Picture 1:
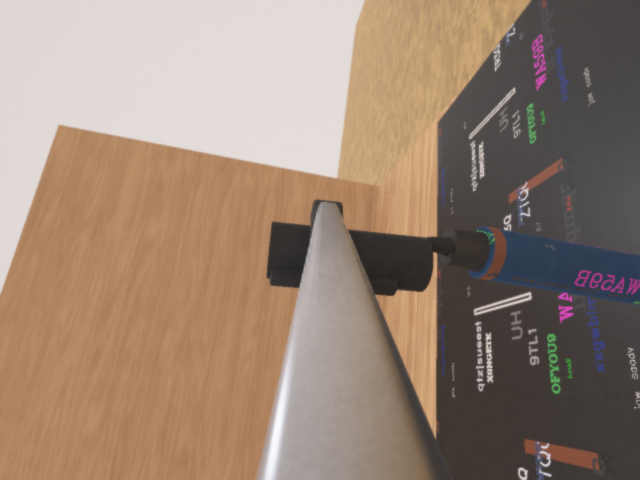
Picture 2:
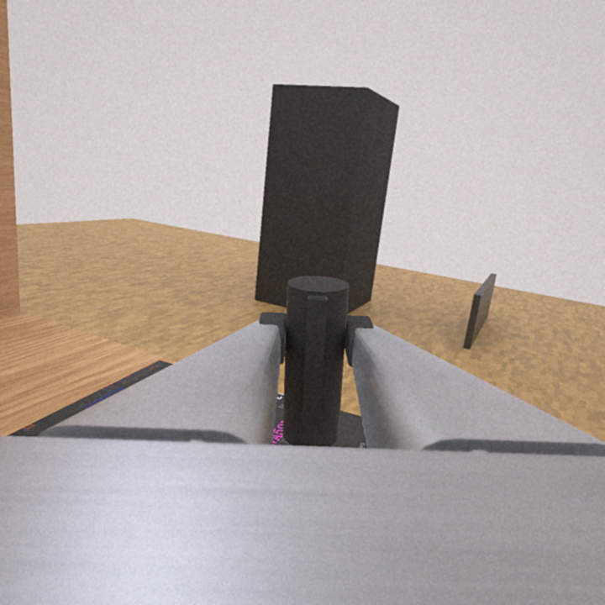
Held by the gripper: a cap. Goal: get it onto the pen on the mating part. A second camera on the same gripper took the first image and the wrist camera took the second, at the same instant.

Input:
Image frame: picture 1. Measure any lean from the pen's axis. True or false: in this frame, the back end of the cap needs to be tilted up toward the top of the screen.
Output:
True
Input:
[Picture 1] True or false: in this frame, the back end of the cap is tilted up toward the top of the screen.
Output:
False
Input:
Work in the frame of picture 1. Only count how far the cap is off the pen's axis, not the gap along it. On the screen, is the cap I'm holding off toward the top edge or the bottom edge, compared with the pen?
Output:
bottom
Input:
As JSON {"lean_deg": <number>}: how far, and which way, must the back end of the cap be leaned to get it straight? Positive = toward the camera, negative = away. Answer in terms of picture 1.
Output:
{"lean_deg": 1.6}
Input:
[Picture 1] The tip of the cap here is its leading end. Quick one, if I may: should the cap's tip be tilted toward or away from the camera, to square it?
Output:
Away
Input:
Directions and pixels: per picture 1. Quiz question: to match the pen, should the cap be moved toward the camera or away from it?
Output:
Away from it
